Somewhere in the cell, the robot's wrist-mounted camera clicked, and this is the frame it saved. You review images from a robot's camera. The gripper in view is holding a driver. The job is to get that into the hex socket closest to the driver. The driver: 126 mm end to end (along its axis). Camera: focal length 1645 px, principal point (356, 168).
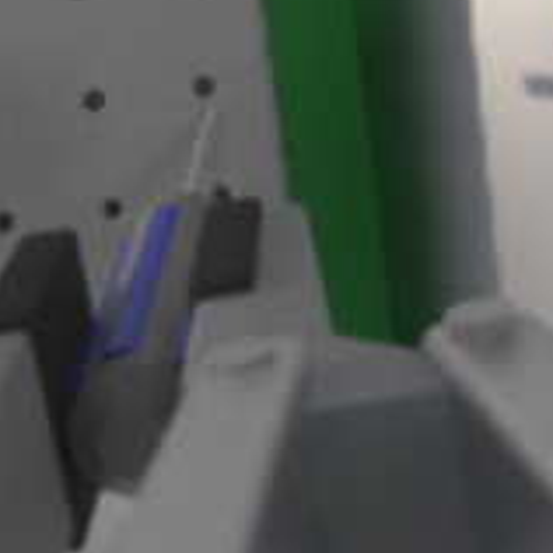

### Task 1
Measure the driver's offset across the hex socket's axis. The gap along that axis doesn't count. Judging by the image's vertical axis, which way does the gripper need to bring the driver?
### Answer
Up
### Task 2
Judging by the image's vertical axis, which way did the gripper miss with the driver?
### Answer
Down
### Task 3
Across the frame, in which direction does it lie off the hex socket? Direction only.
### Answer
right
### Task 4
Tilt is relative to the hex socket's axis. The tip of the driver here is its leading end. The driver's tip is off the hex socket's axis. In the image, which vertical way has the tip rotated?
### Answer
Down
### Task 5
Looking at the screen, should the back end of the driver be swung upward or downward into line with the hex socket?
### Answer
downward
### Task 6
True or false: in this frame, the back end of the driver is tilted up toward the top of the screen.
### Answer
True
